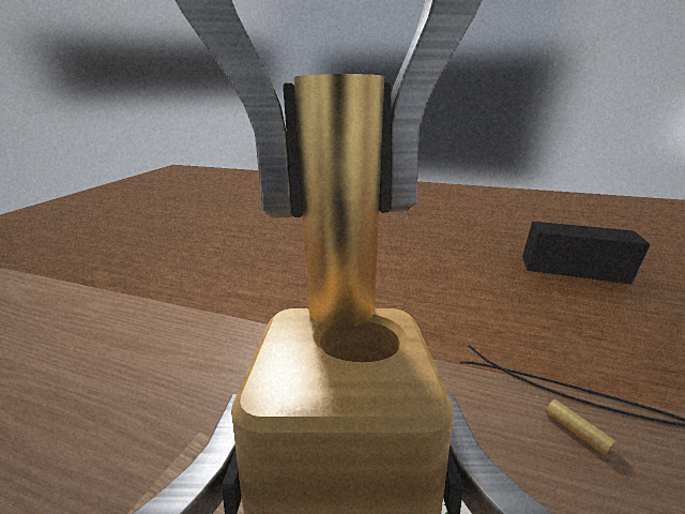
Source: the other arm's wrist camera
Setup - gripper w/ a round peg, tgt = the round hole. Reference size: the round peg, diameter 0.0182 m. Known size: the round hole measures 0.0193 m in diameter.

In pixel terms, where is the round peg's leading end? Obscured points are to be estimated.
(341, 307)

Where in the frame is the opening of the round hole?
(359, 334)

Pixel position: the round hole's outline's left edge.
(319, 333)

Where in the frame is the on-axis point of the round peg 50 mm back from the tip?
(339, 106)

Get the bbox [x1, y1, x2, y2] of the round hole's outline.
[319, 315, 400, 357]

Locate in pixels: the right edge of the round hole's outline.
(399, 334)

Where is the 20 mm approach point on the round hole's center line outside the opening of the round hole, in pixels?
(360, 254)

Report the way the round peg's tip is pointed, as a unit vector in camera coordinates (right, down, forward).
[0.01, 0.90, 0.43]

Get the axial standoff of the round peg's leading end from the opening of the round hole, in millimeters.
1.4 mm

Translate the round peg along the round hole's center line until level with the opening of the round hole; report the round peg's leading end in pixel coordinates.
(341, 311)

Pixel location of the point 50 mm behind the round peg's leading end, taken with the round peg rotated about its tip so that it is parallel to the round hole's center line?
(341, 108)

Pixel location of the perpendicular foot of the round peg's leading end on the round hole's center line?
(359, 329)

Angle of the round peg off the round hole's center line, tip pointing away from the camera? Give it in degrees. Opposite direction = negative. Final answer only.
8

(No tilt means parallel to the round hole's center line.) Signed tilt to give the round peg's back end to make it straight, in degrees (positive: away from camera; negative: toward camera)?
+8°

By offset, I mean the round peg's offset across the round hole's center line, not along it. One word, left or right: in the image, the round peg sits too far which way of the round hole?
left

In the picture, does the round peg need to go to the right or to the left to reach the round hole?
It needs to go to the right.

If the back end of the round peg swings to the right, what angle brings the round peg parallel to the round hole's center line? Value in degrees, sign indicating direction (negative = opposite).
0

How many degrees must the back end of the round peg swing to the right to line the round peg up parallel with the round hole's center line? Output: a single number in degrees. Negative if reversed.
0

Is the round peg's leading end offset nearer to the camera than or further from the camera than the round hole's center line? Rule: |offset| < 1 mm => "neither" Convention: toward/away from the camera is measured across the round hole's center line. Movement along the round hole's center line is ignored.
Further

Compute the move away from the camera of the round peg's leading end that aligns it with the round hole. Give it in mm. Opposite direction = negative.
-11.8
